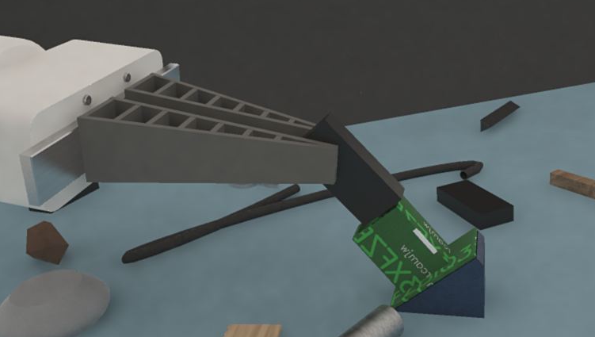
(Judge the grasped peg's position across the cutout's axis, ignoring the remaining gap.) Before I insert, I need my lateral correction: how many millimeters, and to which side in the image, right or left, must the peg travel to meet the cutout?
5.6 mm, left

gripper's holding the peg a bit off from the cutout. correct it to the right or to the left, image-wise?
to the left

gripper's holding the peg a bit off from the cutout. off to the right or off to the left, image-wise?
to the right

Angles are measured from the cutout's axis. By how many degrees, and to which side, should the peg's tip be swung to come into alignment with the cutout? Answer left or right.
2 degrees, left

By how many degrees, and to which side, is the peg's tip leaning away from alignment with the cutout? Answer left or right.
2 degrees, right

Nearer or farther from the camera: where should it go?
farther

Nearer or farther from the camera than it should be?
nearer

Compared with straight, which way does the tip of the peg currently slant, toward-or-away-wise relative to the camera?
Away from the camera

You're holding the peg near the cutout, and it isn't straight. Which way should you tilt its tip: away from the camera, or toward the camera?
toward

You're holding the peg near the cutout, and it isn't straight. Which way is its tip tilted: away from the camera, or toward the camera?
away
